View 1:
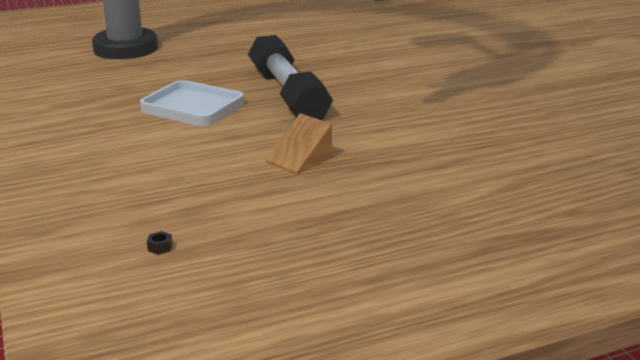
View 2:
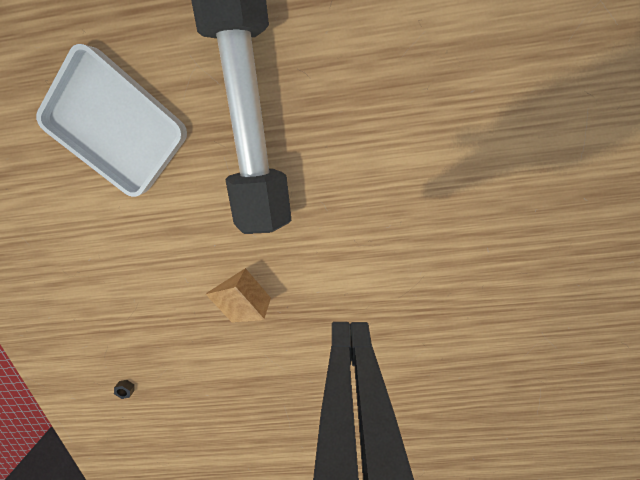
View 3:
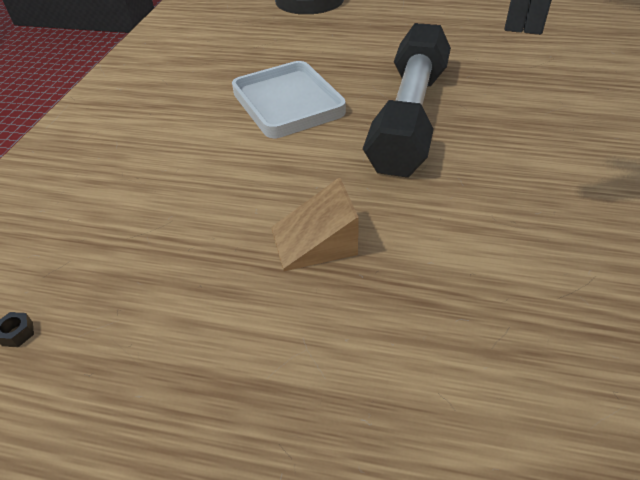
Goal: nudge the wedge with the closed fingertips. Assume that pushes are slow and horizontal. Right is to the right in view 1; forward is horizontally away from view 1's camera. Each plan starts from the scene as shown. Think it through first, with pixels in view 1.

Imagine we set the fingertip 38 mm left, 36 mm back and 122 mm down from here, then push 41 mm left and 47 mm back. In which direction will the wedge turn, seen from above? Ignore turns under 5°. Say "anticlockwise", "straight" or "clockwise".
Center of mass: (304, 146)
Path: (346, 119) to (307, 138)
The line of the push goes through the center of mass.
That leaves almost no lever to turn it.
Answer: straight

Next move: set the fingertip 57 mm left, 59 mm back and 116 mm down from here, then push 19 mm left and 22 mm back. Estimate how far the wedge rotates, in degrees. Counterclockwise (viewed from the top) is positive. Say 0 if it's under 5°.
Center of mass: (304, 146)
Path: (327, 123) to (309, 132)
The line of the push goes through the center of mass.
That leaves almost no lever to turn it.
Answer: 0
